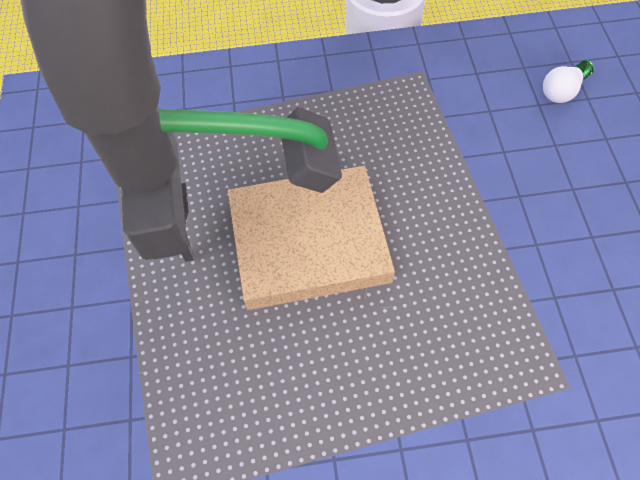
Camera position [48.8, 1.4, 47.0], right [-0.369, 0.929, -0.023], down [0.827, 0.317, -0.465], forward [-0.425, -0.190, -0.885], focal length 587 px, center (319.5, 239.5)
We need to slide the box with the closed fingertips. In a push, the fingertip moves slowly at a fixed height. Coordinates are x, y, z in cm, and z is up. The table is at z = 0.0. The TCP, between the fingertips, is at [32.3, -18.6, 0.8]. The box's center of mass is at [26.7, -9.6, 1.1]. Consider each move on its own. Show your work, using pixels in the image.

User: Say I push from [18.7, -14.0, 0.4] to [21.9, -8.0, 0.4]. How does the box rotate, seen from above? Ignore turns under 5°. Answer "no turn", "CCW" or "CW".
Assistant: Center of mass: [308, 235]
Path: [298, 156] to [344, 201]
Looking along the push, its line passes 5.0 cm left of the center of mass.
Pushing on the left turns it clockwise.
Answer: CW

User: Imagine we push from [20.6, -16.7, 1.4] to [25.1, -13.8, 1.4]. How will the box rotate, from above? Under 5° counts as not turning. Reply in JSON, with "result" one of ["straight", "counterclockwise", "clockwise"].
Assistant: Center of mass: [308, 235]
Path: [263, 157] to [272, 204]
Looking along the push, its line passes 2.6 cm right of the center of mass.
Pushing on the right turns it counterclockwise.
Answer: {"result": "counterclockwise"}

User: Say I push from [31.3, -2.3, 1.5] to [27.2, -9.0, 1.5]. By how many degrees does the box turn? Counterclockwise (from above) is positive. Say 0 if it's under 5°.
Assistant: Center of mass: [308, 235]
Path: [369, 307] to [312, 239]
Looking along the push, its line passes 0.1 cm left of the center of mass.
That leaves almost no lever to turn it.
Answer: 0

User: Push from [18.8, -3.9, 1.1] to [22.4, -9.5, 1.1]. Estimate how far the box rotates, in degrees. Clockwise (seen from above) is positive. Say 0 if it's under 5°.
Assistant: Center of mass: [308, 235]
Path: [397, 184] to [327, 196]
Looking along the push, its line passes 3.6 cm right of the center of mass.
Pushing on the right turns it counterclockwise.
Answer: -15

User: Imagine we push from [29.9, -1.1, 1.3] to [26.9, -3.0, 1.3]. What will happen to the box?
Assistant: Center of mass: [308, 235]
Path: [388, 298] to [378, 259]
Looking along the push, its line passes 5.4 cm right of the center of mass.
Pushing on the right turns it counterclockwise.
Answer: It slides, and turns counterclockwise by about 10° (seen from above).

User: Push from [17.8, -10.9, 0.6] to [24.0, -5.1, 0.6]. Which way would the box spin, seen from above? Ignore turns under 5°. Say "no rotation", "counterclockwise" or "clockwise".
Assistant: Center of mass: [308, 235]
Path: [331, 157] to [366, 229]
Looking along the push, its line passes 5.1 cm left of the center of mass.
Pushing on the left turns it clockwise.
Answer: clockwise

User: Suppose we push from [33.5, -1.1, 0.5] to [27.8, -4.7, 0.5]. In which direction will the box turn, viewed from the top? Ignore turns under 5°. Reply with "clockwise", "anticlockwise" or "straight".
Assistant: Center of mass: [308, 235]
Path: [374, 340] to [355, 266]
Looking along the push, its line passes 3.5 cm right of the center of mass.
Pushing on the right turns it counterclockwise.
Answer: anticlockwise
